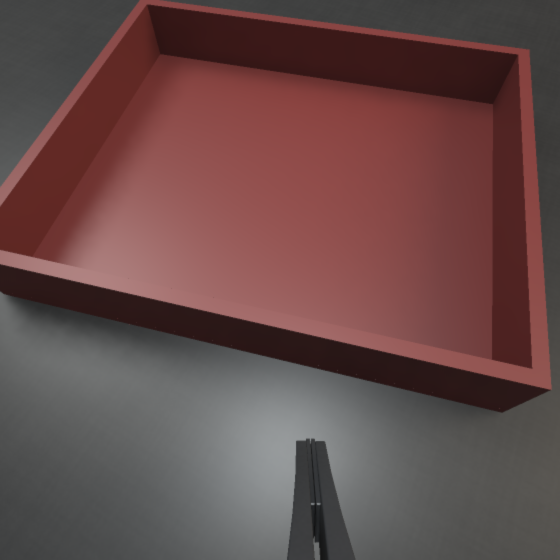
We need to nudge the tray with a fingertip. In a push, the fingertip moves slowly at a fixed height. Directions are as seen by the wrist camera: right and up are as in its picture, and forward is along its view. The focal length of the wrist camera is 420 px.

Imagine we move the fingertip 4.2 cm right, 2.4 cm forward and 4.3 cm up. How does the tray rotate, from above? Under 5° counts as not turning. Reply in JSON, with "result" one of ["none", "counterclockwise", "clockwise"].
{"result": "counterclockwise"}

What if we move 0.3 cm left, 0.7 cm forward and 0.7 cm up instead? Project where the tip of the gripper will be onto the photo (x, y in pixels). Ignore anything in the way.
(295, 415)

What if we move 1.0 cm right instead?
(351, 454)
